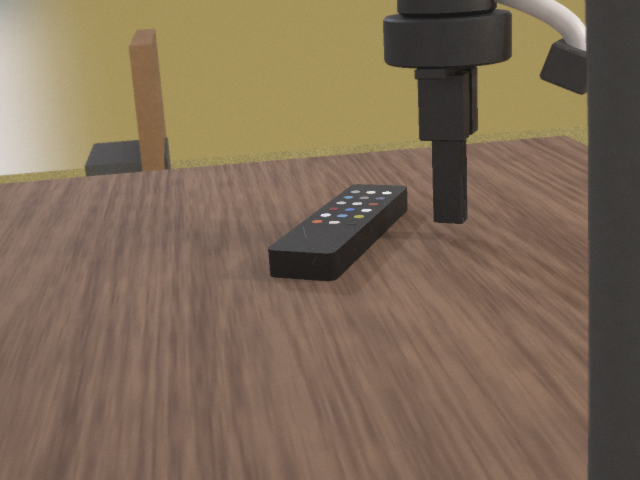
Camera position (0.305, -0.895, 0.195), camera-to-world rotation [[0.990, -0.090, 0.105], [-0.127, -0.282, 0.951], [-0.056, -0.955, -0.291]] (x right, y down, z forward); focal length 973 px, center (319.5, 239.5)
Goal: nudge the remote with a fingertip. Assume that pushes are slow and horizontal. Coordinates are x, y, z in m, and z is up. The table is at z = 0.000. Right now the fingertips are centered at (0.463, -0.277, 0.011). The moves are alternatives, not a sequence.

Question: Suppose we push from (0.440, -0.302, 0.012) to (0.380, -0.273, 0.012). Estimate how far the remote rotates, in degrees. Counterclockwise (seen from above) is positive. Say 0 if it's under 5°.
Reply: -24

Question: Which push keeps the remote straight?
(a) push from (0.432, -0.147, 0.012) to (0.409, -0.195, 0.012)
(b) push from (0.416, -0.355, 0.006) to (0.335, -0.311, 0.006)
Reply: (a)

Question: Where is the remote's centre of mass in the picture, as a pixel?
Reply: (344, 227)

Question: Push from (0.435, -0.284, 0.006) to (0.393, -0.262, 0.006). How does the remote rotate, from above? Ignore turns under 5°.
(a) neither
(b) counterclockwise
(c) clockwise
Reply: a

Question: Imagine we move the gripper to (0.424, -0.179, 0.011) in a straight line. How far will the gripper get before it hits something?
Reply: About 0.048 m

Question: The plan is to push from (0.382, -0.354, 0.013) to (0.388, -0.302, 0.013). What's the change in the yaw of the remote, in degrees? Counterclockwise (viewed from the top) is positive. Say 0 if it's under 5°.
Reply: -12
